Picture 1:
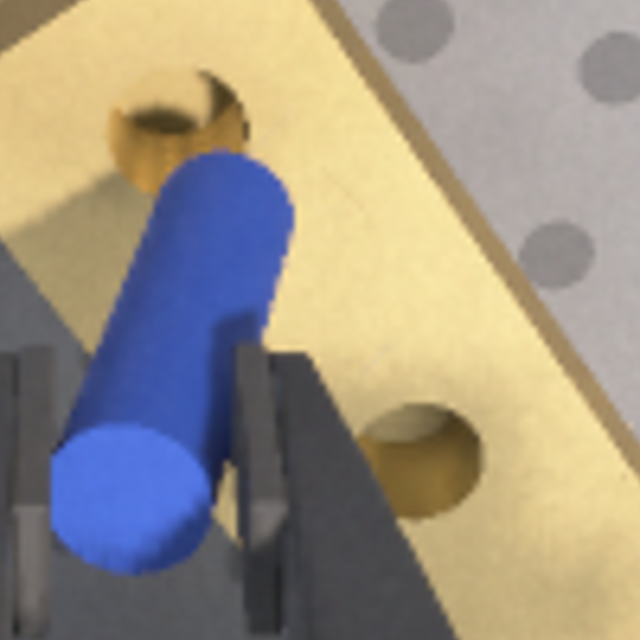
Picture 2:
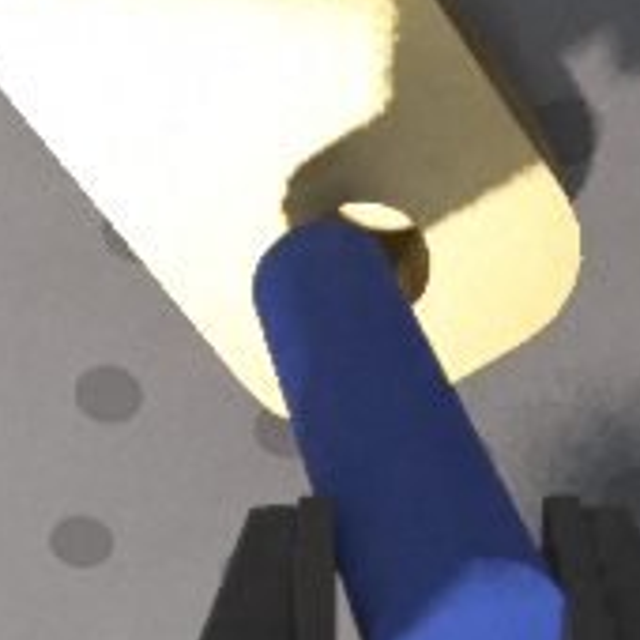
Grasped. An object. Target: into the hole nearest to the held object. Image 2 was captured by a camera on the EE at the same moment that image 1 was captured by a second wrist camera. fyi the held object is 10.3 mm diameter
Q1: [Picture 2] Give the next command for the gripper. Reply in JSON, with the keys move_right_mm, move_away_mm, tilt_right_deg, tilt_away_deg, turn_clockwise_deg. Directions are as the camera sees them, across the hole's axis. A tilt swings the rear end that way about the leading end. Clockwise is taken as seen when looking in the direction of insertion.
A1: {"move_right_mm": 3.2, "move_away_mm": 2.9, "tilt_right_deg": -10, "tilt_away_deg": 0, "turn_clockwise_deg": 0}
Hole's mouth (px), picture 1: (177, 133)
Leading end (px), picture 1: (224, 216)
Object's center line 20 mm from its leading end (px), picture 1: (183, 336)
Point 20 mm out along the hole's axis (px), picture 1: (185, 240)
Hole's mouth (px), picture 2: (362, 267)
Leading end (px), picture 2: (321, 285)
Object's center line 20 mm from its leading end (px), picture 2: (377, 422)
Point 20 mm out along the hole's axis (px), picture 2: (368, 393)
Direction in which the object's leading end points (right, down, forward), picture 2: [-0.18, -0.46, 0.87]
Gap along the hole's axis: 9.2 mm
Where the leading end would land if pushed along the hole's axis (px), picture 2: (321, 234)
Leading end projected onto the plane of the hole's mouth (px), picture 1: (219, 168)
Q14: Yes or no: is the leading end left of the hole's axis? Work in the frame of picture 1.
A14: No
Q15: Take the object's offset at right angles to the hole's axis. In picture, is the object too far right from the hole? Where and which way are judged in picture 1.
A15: Yes
